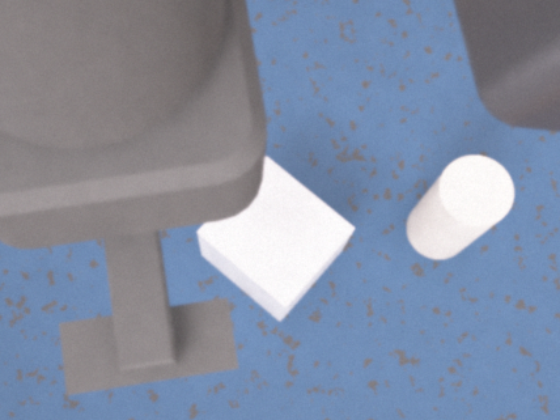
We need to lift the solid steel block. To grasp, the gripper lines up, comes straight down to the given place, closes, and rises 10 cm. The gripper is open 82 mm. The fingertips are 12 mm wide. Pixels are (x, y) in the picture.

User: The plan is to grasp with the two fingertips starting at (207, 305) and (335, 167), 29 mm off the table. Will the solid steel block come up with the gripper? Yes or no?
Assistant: Yes
